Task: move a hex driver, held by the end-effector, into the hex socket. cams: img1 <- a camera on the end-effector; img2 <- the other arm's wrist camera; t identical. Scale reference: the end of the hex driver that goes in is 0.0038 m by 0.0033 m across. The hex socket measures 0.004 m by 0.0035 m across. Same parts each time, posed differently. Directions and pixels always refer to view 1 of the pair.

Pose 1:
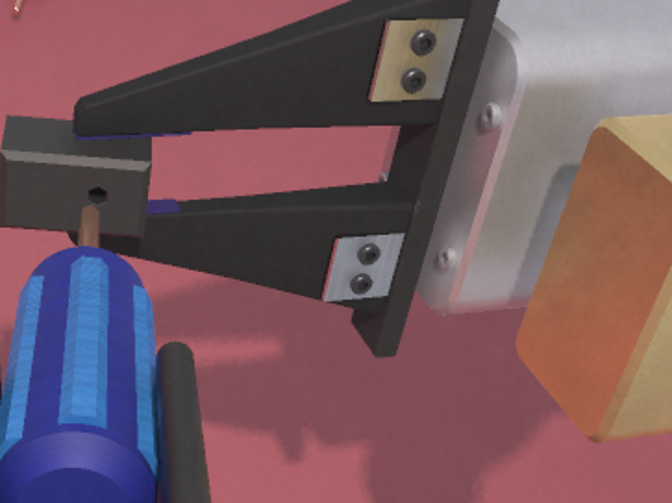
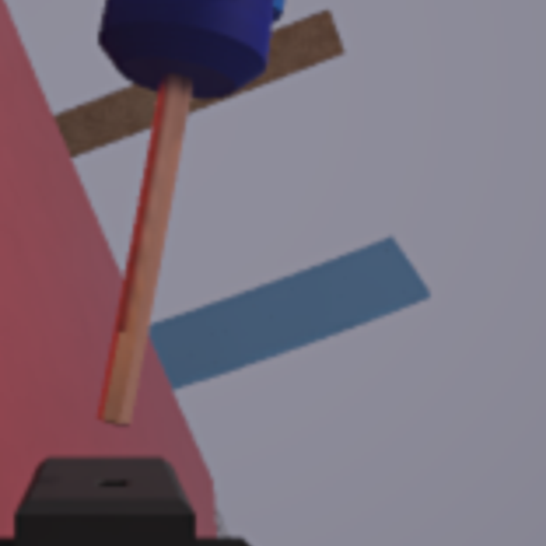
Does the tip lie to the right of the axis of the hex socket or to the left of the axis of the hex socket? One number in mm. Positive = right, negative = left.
-1.3
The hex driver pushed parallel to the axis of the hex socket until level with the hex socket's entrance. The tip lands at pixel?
(90, 196)

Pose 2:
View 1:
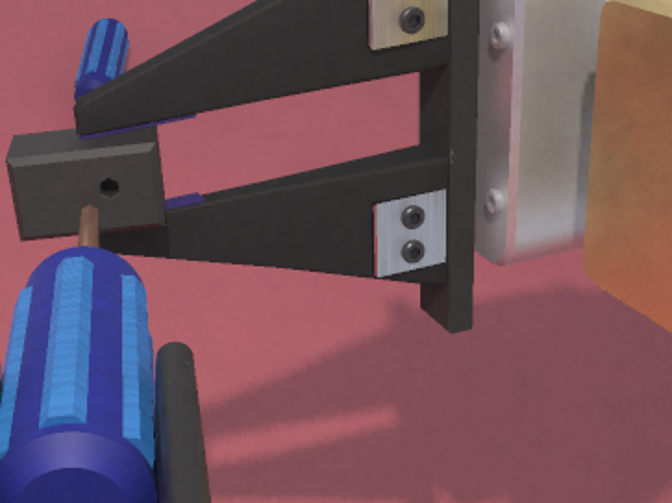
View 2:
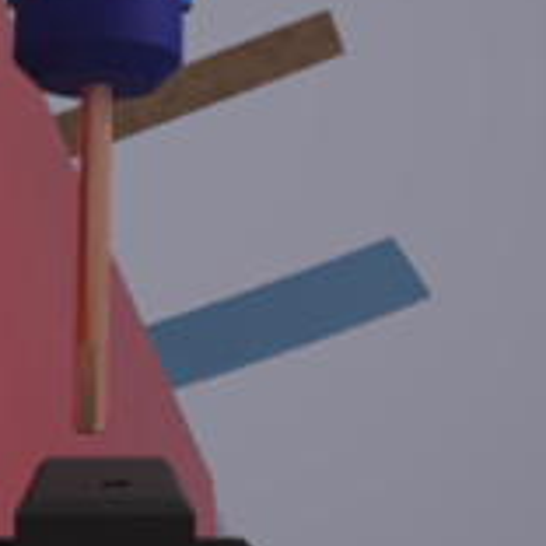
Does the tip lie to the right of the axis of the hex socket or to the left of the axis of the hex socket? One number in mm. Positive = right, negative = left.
-3.1
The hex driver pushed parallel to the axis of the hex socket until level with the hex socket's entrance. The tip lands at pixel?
(91, 203)

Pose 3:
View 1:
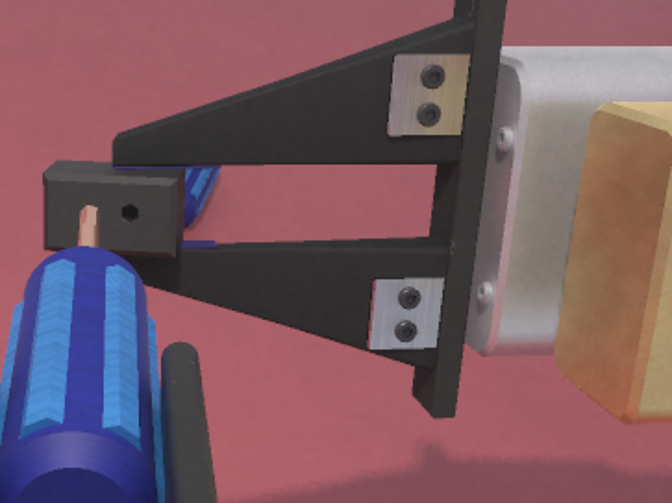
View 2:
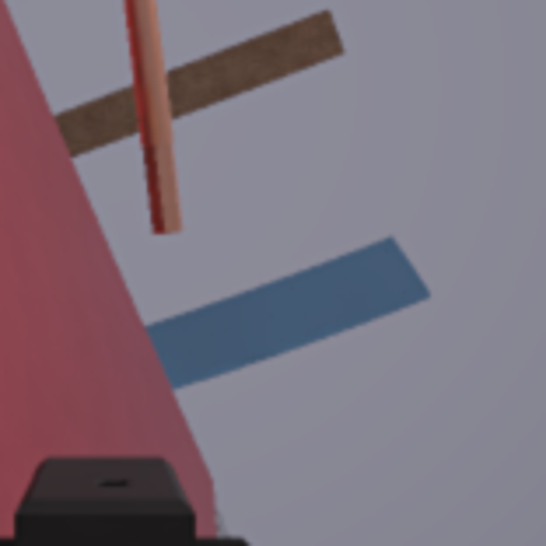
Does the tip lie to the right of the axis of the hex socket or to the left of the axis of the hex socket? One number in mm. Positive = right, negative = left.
-3.4
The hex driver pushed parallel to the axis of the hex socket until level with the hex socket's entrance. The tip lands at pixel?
(114, 183)
